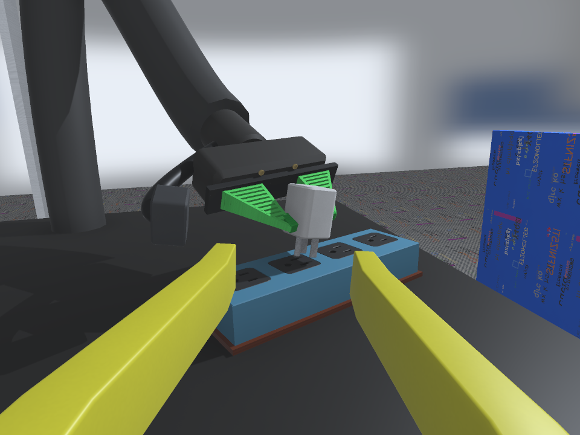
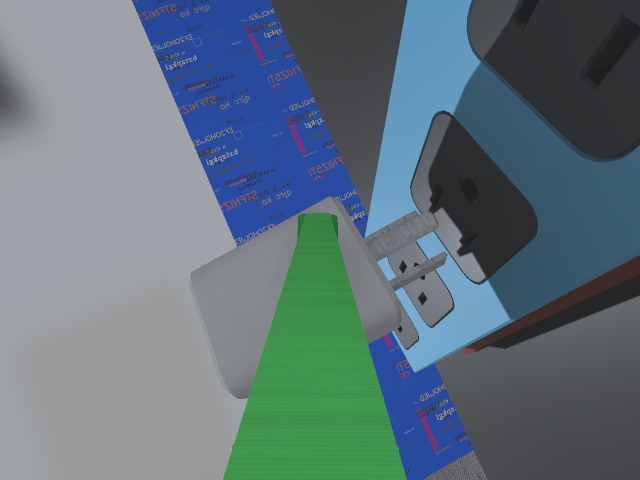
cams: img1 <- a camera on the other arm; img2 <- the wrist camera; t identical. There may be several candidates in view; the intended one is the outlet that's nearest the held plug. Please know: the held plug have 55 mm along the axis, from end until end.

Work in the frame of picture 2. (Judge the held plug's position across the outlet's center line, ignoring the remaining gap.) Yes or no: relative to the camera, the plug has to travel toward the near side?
Yes

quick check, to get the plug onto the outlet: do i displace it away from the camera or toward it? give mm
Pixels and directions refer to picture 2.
toward the camera, 7.9 mm

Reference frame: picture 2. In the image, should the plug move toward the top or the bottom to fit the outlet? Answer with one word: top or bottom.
top

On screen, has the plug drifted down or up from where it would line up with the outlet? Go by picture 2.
Down

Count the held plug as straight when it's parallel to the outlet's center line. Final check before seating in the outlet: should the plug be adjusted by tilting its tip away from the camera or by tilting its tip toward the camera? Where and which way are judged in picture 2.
It should be adjusted by tilting its tip 11° away from the camera.

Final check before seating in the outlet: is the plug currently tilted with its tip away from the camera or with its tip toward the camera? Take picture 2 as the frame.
It is tilted with its tip 11° toward the camera.

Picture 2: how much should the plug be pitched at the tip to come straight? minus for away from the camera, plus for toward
-11°

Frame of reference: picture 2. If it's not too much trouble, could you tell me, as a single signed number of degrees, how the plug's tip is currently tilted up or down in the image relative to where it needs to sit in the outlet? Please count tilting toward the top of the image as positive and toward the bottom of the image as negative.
+4°

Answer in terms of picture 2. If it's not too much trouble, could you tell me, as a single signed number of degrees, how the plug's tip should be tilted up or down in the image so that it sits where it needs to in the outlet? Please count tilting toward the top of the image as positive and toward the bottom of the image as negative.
-4°
